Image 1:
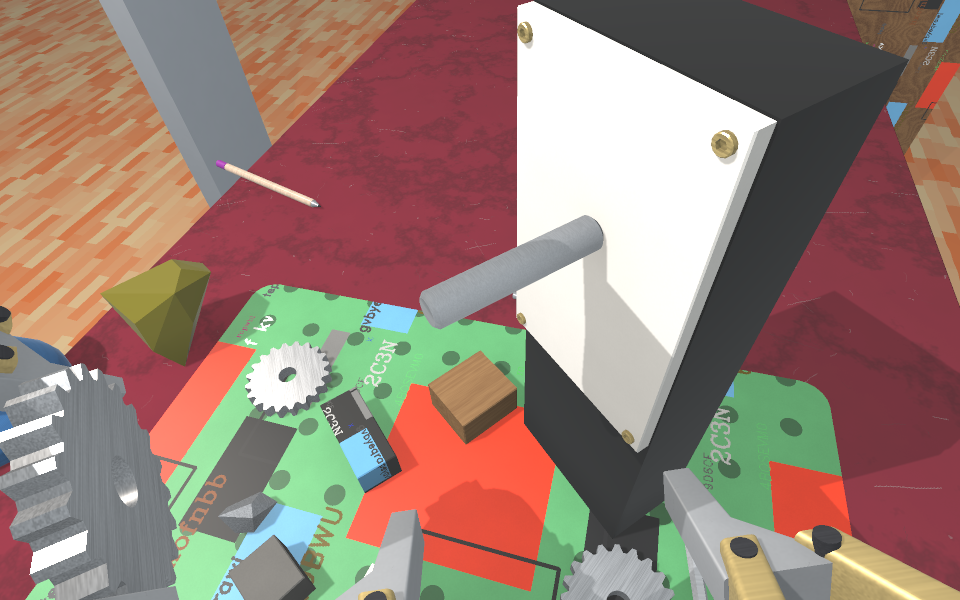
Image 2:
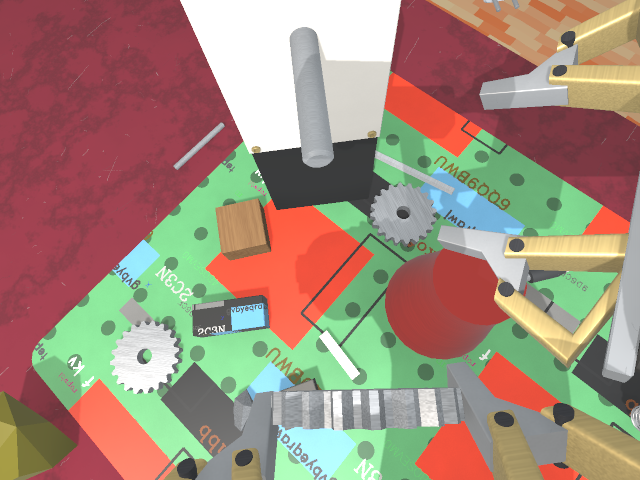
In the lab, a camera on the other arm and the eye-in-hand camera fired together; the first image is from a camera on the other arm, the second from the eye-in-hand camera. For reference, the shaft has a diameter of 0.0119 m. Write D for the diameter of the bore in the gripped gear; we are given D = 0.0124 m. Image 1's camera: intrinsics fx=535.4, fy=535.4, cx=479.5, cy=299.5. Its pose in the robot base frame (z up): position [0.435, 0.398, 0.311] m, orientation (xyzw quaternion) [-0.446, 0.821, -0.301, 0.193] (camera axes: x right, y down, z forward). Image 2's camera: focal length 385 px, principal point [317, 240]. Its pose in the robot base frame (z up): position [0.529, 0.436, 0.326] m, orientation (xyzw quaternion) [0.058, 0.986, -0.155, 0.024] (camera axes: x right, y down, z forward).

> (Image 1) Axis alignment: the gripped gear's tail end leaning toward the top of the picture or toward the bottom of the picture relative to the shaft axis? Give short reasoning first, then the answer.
Leading end at [124, 481]
10 mm back along its center line: [75, 500]
If it were straight, that would be at [77, 505]
The difference has a component of 4.4 px toward the top of the picture
At about 4.5 px/mm, that's 4.4 / 4.5 = 1.0 mm
Its tail end leans asin(1.0 / 10) = 6° that way, so its leading end points toward the bottom of the picture
Final answer: Up
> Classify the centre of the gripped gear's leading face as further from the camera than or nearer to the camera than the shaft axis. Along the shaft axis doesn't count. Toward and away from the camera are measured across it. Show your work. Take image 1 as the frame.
Image 1: leading end at [124, 481], shaft at [427, 312]
Image 2: leading end at [363, 389], shaft at [318, 161]
Let g be the gap along the axis, d the offset away from image 1's camera, and s the offset downward in image 1
s ≈ 4.4 mm
In image 1 it looks 78.4 mm out along the axis: 0.97 g + 0.23 d = 78.4
In image 2 it looks 5.2 mm across the axis (right is positive): -0.62 d + 0.78 s = 5.2
Solving: g = 81.5 mm, d = -2.9 mm
Final answer: Nearer
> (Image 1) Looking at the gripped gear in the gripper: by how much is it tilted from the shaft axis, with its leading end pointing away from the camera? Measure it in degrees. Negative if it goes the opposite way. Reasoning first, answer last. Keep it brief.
If it were straight, the gripped gear would be seen about 108° from end-on
It's seen about 108° from end-on
Its tail end leans 108 - 108 = 0°
Final answer: 0
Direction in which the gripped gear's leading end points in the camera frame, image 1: [0.89, -0.33, 0.31]
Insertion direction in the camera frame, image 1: [0.85, -0.42, 0.32]
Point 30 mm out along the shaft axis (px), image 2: [327, 236]
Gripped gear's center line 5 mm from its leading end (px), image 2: [364, 407]
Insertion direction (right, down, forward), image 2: [-0.11, -0.95, 0.31]
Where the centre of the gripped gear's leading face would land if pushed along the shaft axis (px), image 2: [332, 160]
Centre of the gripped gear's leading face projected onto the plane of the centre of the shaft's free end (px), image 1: [436, 325]
